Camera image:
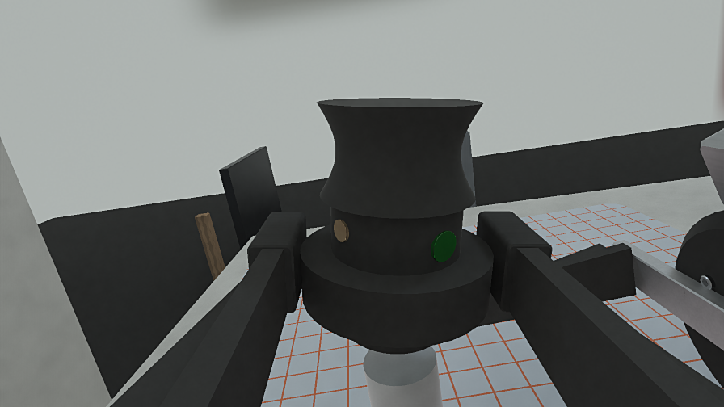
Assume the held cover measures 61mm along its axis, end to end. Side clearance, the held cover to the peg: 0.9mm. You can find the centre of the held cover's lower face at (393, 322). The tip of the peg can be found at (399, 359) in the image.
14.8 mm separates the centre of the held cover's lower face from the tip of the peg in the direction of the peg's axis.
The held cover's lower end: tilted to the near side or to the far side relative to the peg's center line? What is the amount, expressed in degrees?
0°

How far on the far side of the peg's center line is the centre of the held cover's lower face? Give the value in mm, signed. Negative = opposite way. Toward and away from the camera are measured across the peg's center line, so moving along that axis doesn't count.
-2.5

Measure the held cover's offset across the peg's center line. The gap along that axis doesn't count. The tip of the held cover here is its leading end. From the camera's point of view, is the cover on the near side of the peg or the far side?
The near side.

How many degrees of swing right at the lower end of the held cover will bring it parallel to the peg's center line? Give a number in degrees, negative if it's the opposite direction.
9

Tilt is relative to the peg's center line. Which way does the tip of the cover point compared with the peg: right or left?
Left
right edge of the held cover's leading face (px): (443, 321)
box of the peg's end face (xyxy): [363, 336, 436, 386]
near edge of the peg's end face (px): (403, 385)
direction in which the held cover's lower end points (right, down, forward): [0.00, 0.96, 0.30]
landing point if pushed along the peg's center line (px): (400, 364)
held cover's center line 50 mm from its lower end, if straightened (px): (365, 151)
